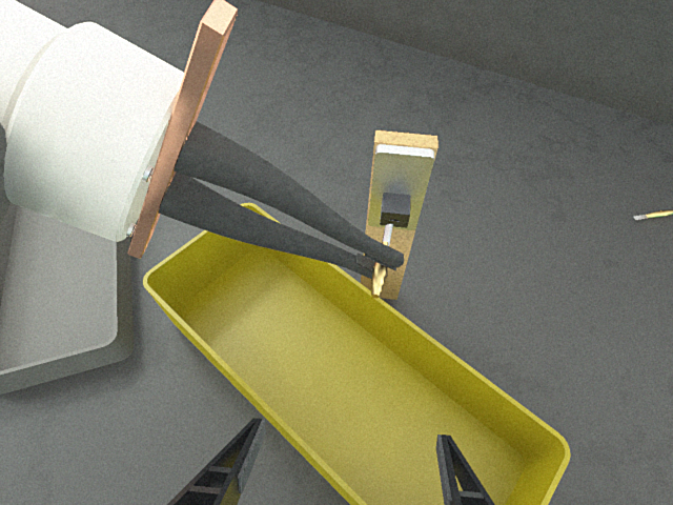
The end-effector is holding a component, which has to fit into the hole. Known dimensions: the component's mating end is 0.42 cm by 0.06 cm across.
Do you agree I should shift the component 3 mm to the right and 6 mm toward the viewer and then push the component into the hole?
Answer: Not yet. That move goes the wrong way. Tilt the component's back end 5° to the right and 5° away from the viewer, pivoting on its tip. Turn it 31° clockwise, as seen from its back end. Shift the component 3 mm to the right and 6 mm away from the viewer. Then guide it straight in.
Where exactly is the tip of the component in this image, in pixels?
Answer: [388, 224]
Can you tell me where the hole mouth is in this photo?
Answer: [394, 220]
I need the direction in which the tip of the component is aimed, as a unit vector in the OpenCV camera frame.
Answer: [0.20, -0.76, 0.62]
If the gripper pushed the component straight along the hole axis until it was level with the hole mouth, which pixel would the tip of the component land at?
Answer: [389, 212]
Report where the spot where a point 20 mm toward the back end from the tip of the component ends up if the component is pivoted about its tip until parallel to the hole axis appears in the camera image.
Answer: [386, 258]
